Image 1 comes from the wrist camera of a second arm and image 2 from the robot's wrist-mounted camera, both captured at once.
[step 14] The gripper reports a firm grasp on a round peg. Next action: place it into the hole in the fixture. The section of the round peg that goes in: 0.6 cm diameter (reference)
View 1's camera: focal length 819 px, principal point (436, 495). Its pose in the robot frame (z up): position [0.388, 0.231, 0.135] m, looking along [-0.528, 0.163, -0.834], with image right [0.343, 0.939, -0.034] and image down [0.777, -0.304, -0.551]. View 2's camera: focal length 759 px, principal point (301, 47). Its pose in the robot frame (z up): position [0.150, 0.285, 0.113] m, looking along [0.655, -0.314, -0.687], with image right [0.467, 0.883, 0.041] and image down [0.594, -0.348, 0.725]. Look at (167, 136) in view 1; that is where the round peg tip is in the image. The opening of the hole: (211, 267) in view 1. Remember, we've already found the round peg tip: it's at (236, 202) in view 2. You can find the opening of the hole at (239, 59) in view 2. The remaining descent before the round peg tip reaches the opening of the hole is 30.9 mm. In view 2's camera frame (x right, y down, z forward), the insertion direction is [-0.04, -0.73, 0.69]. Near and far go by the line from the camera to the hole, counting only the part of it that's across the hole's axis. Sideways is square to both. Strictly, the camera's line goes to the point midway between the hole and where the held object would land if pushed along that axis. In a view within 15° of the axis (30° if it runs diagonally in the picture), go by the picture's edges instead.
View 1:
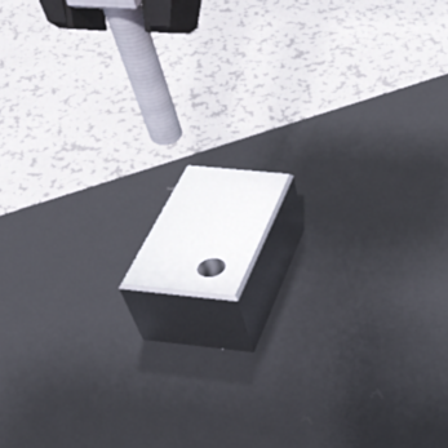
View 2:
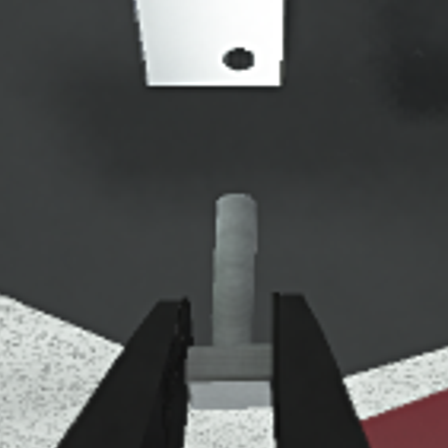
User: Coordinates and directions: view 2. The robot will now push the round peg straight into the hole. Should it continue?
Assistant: Yes. It's lined up and straight, so push it straight in.
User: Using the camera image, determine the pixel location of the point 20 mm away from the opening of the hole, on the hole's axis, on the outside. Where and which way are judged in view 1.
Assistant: (184, 187)
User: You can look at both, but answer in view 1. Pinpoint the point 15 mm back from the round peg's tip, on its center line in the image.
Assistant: (139, 55)
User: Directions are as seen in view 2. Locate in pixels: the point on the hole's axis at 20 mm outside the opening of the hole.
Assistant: (237, 146)
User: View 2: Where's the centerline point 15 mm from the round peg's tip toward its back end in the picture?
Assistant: (233, 290)
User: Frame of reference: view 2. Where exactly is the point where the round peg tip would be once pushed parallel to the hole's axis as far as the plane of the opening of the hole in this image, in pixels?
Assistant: (239, 60)
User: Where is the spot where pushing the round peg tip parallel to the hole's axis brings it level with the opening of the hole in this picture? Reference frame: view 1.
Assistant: (211, 267)
